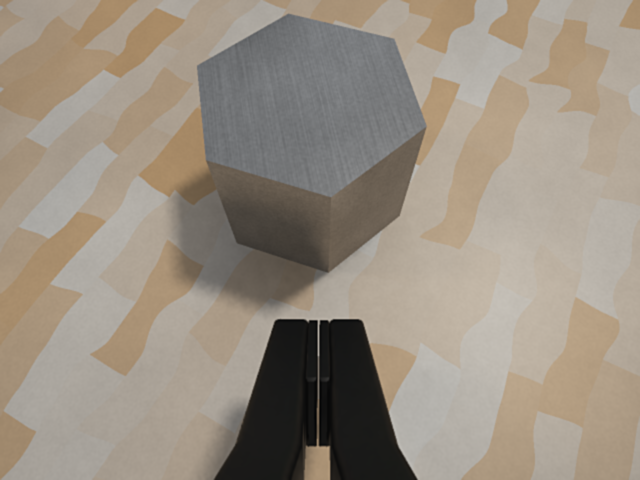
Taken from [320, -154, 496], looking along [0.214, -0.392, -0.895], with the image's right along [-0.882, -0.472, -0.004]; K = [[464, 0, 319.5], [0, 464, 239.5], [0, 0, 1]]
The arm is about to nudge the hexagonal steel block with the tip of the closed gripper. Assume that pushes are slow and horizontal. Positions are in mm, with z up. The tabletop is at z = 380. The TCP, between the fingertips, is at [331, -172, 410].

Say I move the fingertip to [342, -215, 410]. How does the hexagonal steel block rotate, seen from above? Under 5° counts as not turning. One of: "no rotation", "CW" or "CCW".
CCW

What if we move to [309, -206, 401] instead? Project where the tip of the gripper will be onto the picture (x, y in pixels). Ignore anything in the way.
[478, 268]
